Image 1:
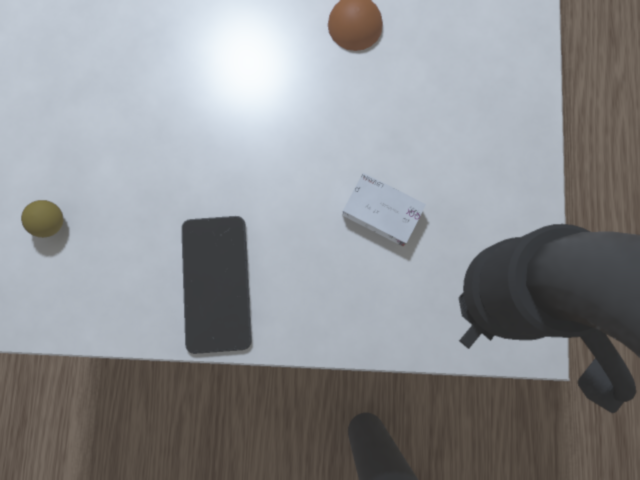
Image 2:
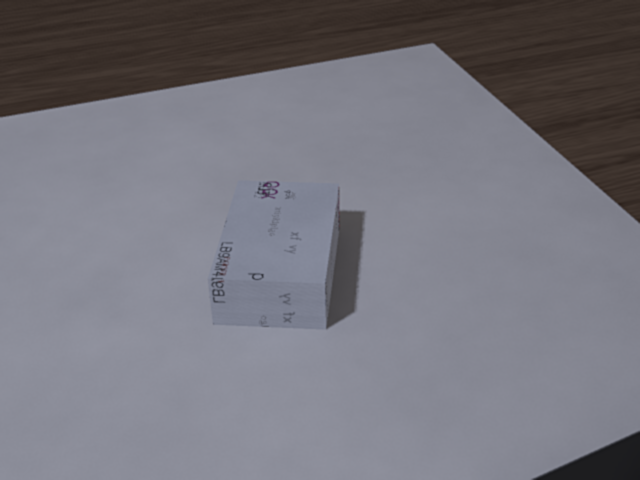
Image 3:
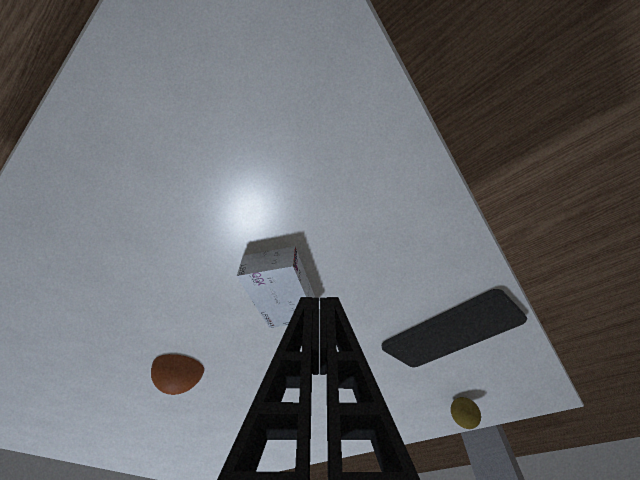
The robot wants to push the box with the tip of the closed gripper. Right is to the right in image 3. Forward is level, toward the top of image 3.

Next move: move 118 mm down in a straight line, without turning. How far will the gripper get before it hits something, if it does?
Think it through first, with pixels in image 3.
Path of the gripper's tip: (319, 311) to (320, 171)
Height above the table: 124 mm to 6 mm
Nothing is in the way.
Answer: All the way
